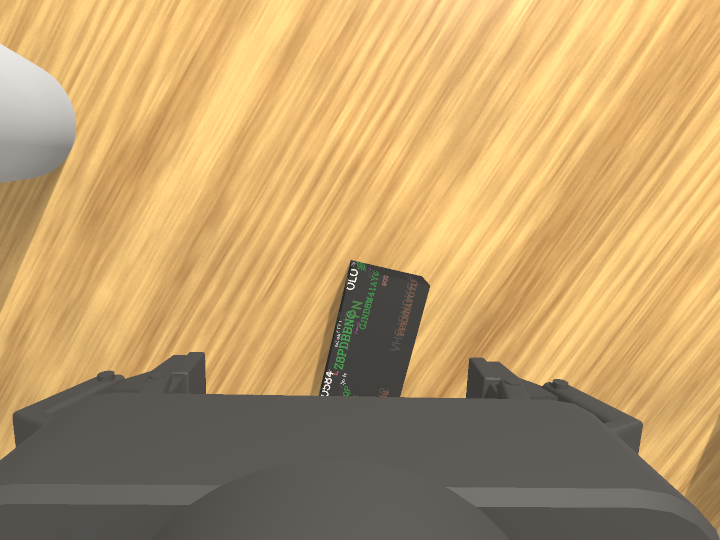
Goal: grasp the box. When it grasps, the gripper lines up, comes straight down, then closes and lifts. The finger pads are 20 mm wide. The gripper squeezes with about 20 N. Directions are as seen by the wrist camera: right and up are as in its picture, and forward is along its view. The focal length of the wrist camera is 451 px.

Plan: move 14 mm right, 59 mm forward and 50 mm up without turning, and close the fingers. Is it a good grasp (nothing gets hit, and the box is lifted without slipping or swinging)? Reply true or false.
false
